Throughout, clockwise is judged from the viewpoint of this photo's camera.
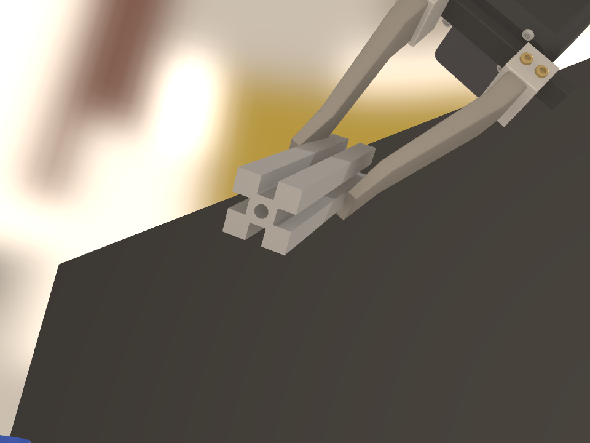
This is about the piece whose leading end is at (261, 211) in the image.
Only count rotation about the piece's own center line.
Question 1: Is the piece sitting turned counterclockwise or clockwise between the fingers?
Counterclockwise
